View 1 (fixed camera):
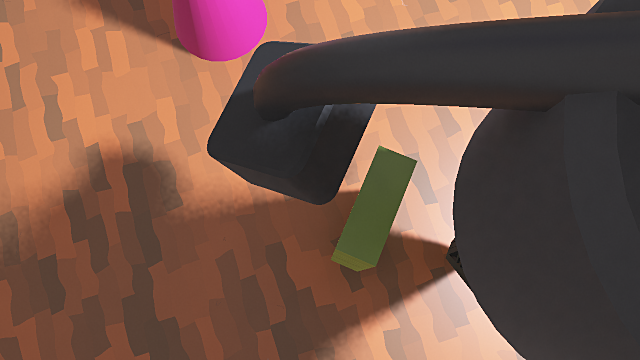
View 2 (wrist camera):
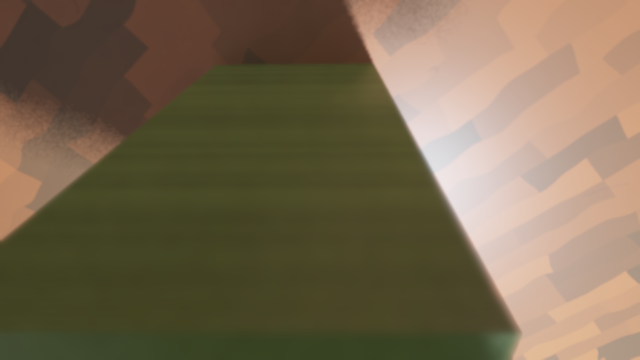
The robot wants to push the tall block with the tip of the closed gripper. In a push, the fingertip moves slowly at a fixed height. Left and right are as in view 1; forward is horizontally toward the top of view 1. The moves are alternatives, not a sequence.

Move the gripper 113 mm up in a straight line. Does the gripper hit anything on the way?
No

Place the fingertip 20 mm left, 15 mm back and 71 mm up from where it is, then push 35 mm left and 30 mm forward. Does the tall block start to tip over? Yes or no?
Yes

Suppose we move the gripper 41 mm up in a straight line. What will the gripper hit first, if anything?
Nothing

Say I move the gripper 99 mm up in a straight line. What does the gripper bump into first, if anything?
Nothing
